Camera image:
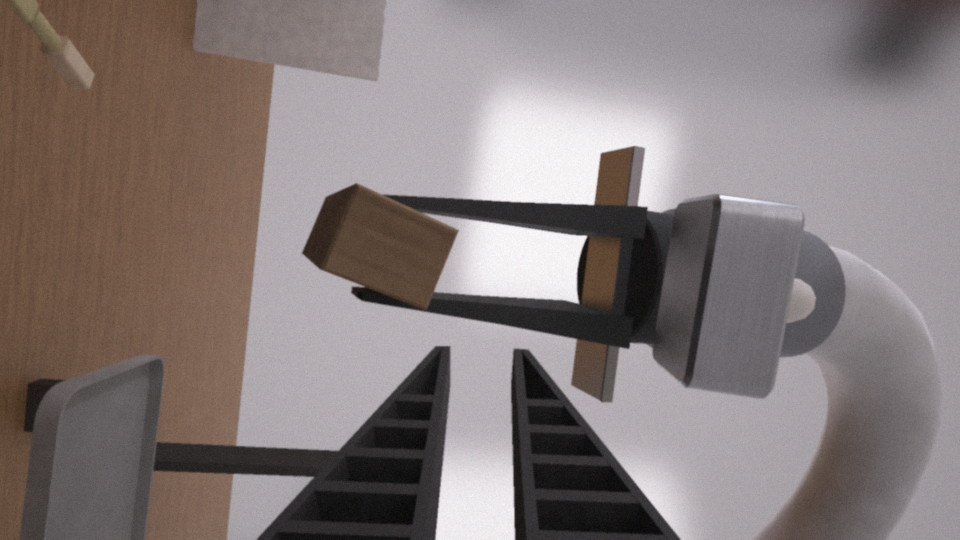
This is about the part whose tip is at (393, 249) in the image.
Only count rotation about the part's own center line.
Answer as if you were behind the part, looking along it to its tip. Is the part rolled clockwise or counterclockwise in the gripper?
Counterclockwise
